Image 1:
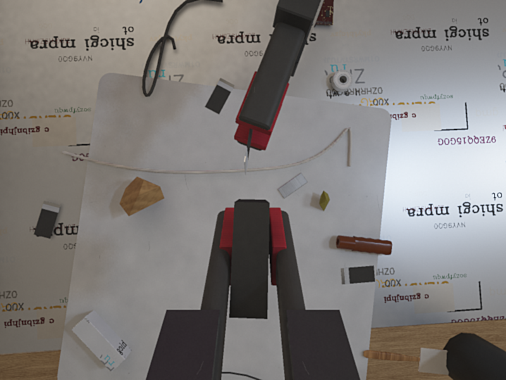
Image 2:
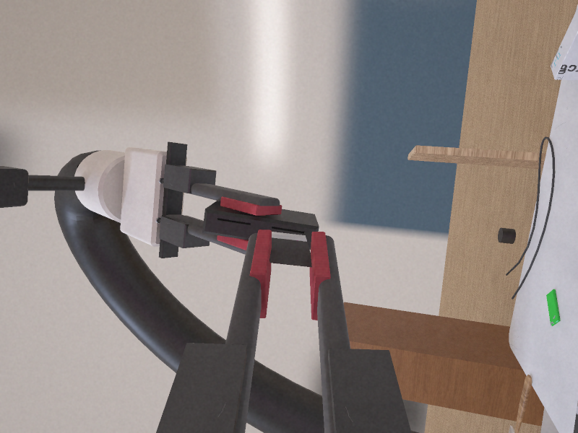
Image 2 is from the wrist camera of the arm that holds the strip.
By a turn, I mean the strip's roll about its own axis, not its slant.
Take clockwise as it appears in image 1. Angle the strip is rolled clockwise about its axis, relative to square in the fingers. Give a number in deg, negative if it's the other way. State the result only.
-6.3
